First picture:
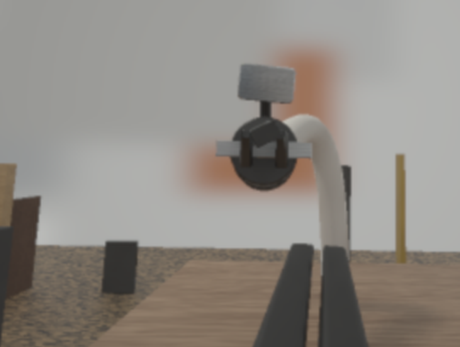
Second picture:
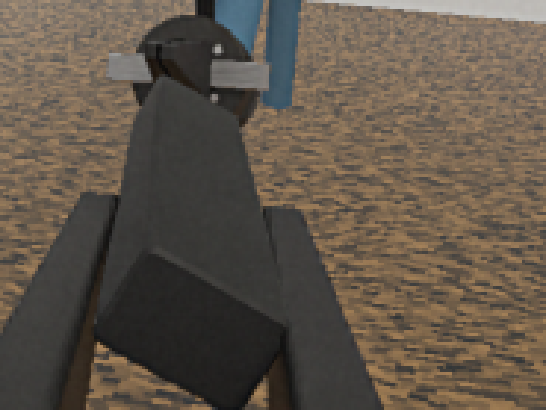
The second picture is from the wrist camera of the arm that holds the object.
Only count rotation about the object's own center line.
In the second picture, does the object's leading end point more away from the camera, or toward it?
Away
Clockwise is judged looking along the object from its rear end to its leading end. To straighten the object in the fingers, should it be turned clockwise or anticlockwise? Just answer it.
Anticlockwise
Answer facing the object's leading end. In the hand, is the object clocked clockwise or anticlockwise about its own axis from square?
Anticlockwise
